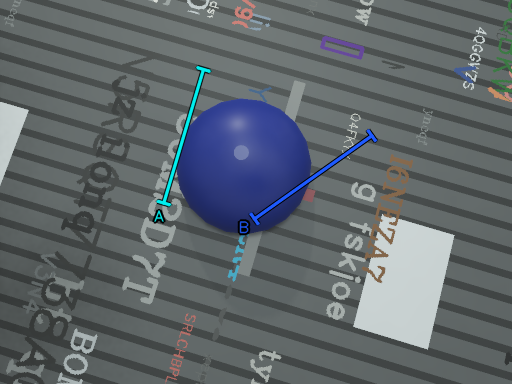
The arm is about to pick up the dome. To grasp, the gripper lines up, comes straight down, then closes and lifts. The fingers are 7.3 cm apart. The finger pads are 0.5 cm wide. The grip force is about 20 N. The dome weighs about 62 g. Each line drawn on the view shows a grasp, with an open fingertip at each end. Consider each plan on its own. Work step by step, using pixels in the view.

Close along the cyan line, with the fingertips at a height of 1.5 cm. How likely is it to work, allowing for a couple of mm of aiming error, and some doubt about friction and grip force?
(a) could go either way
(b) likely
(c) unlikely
Open fingertips: [163, 203] and [203, 69]
Way in: clear.
The fingers overlap it by 0.5 cm from their tips.
They only catch its edge, so the first finger pushes it aside.
Answer: c

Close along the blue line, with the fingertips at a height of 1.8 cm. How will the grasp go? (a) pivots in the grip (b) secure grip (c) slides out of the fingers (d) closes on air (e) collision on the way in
Open fingertips: [254, 218] and [371, 135]
Way in: a finger hits the dome at [248, 213].
Answer: e
